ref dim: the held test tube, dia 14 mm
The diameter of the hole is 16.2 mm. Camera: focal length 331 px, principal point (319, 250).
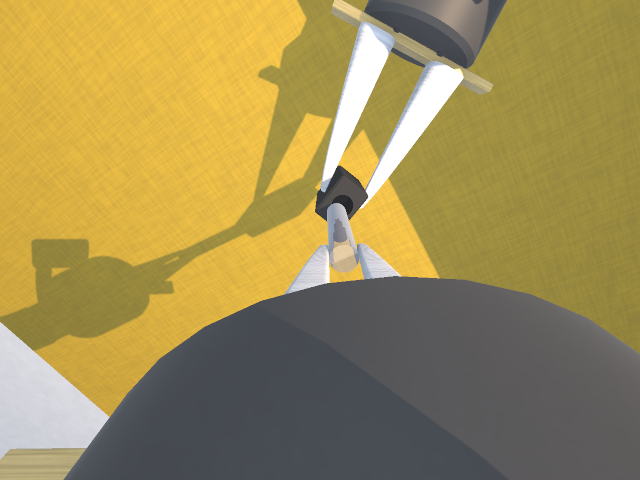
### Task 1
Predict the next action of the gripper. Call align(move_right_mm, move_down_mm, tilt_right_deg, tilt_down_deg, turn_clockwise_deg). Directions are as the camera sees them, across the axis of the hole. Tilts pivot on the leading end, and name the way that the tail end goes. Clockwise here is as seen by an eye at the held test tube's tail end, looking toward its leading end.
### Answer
align(4.5, -4.2, 0, 1, 0)
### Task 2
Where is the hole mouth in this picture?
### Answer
(342, 205)
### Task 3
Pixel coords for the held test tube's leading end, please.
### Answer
(336, 212)
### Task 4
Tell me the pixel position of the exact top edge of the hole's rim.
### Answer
(342, 194)
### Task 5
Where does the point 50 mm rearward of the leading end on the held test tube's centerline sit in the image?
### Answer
(339, 231)
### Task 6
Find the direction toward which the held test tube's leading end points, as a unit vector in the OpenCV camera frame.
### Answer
[0.01, -0.34, 0.94]
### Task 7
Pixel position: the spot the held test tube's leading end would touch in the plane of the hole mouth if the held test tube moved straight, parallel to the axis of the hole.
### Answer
(336, 211)
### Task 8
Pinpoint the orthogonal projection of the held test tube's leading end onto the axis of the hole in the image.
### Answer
(342, 206)
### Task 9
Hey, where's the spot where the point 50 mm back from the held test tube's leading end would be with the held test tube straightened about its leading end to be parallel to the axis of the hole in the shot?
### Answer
(338, 232)
